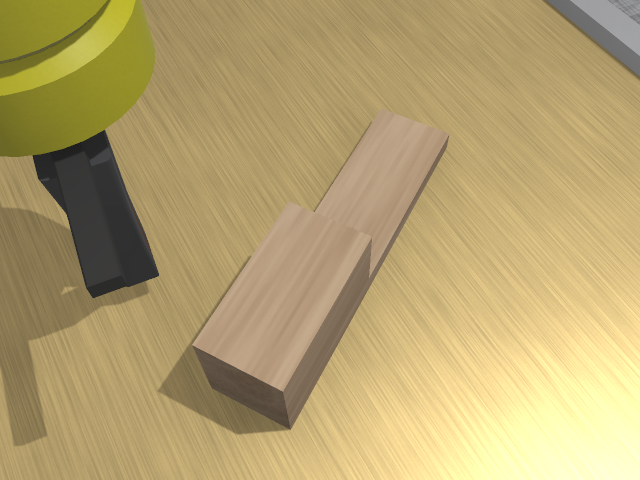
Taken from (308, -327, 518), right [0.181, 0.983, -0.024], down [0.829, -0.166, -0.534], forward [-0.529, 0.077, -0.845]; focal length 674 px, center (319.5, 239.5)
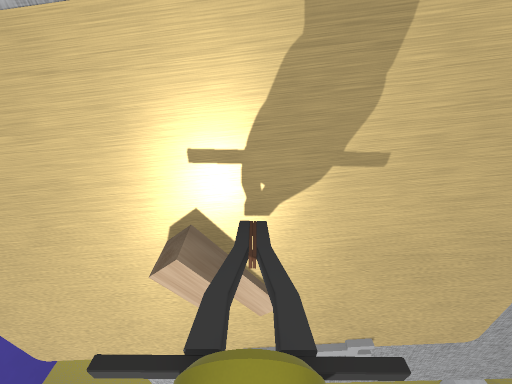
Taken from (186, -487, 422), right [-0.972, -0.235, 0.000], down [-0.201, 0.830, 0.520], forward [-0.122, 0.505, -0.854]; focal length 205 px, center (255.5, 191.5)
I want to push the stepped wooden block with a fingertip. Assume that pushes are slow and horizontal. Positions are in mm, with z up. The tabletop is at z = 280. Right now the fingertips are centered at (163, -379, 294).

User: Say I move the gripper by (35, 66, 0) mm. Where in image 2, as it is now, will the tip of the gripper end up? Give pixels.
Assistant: (201, 271)

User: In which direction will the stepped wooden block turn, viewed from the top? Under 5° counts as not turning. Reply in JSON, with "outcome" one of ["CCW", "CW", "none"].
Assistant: {"outcome": "CCW"}

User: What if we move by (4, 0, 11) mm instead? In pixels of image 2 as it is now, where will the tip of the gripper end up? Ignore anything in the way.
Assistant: (247, 235)

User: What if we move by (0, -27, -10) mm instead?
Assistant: (260, 192)
